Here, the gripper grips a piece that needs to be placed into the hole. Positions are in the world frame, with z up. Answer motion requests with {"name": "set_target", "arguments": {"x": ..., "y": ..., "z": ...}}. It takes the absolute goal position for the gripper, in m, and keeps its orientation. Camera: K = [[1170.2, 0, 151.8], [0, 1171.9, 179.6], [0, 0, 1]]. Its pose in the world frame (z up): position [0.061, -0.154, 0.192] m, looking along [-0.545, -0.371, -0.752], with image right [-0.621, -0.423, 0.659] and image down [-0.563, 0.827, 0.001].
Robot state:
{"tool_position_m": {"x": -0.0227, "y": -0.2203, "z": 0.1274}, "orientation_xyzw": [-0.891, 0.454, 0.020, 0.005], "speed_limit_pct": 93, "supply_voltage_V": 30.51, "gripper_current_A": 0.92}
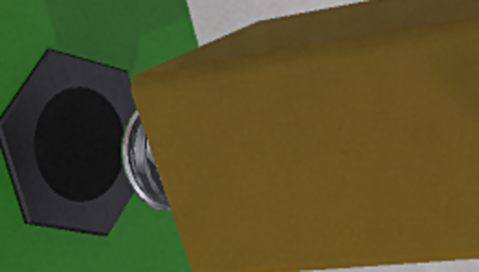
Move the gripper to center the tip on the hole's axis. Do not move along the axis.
{"name": "set_target", "arguments": {"x": -0.0205, "y": -0.2209, "z": 0.1274}}
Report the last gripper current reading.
0.92 A
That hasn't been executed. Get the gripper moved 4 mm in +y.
{"name": "set_target", "arguments": {"x": -0.0227, "y": -0.2163, "z": 0.1274}}
